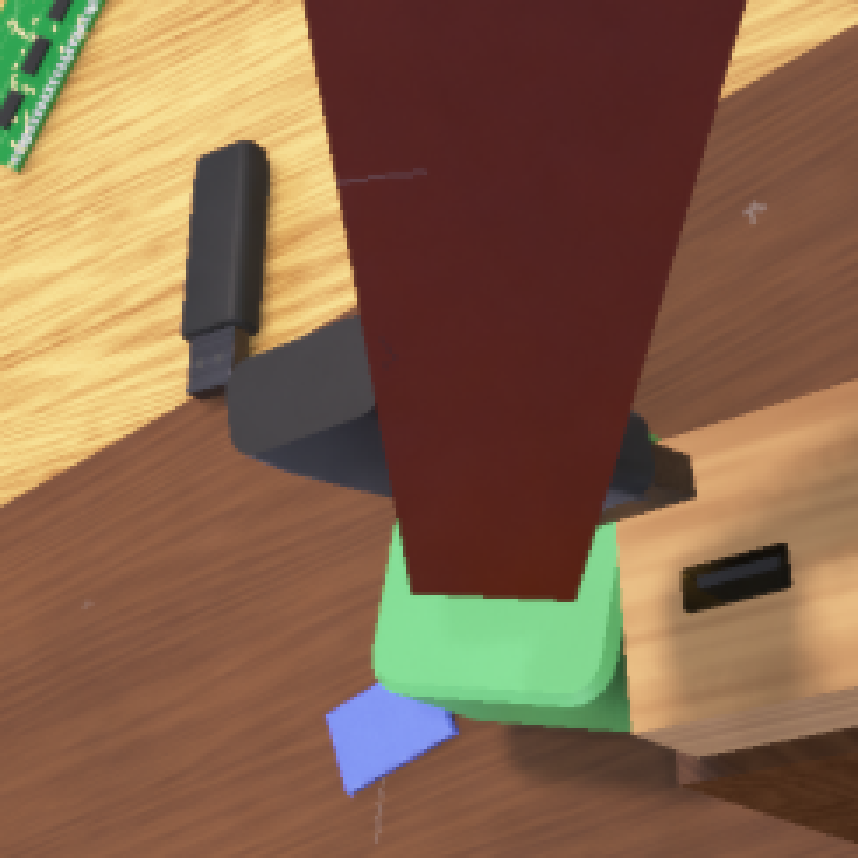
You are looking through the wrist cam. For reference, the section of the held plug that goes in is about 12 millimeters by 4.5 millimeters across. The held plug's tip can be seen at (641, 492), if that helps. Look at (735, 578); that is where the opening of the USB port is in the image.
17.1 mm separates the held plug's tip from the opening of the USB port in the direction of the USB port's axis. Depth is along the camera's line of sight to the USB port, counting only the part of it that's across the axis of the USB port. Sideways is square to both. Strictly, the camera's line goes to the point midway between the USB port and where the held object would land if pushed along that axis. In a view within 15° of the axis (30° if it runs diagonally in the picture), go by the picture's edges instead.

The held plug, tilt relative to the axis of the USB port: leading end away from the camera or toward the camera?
away

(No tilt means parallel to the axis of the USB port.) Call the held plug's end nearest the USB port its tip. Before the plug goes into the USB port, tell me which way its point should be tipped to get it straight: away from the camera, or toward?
Toward

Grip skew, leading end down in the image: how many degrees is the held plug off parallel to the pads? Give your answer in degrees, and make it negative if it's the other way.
-19

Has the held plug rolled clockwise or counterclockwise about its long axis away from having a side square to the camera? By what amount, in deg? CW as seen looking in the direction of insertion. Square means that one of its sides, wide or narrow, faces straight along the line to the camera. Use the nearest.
counterclockwise, 30°

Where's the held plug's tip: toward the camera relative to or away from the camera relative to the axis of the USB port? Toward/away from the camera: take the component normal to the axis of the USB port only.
away

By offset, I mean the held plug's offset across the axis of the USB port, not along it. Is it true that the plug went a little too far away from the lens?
Yes

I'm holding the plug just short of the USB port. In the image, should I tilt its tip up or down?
Down

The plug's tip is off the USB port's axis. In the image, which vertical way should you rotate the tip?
Down
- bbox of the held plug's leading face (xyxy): [587, 454, 698, 529]
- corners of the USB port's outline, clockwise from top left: (679, 569), (787, 540), (793, 588), (684, 615)
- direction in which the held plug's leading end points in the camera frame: [0.58, 0.12, 0.80]
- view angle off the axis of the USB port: 32°
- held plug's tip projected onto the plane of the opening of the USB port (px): (723, 538)
